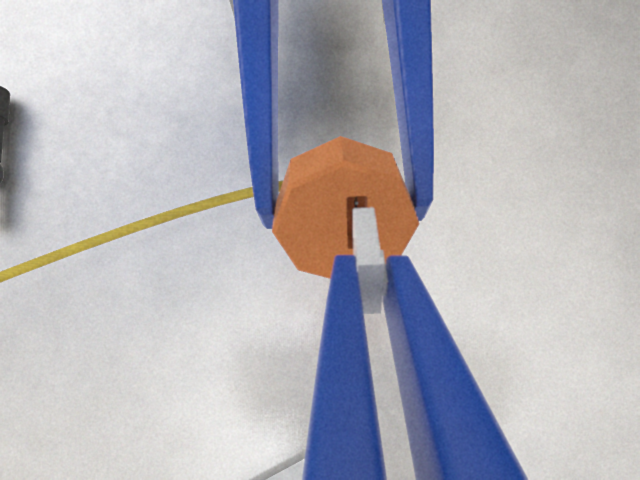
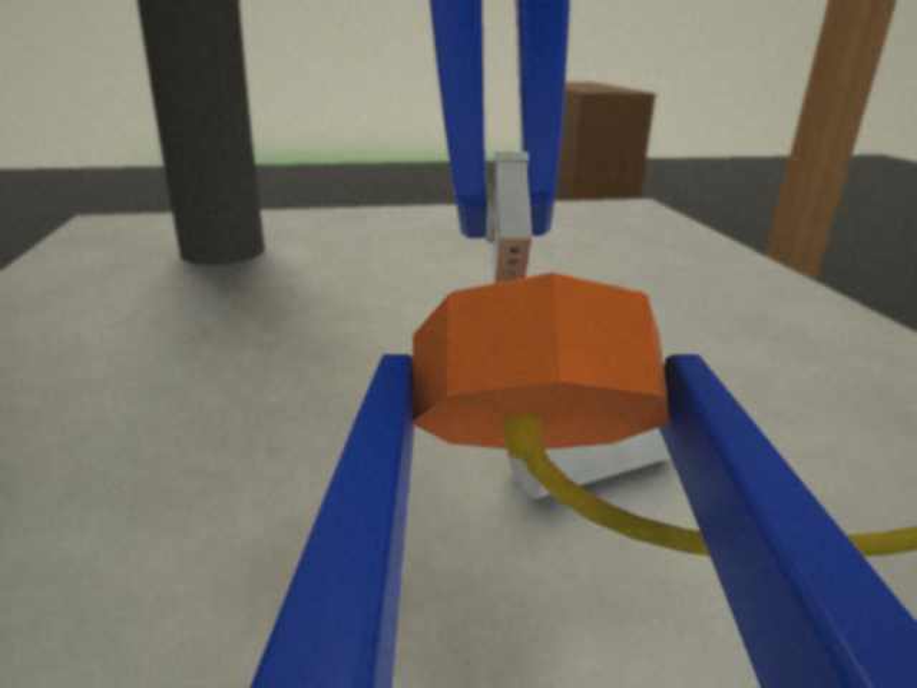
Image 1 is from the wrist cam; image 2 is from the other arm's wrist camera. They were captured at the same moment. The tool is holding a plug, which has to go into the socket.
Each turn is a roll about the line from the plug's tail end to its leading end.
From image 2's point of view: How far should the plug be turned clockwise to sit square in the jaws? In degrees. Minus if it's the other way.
-5

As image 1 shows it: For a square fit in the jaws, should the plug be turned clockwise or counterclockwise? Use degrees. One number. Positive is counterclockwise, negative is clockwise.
-5

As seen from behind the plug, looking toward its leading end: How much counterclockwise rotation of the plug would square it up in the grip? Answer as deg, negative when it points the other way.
-5
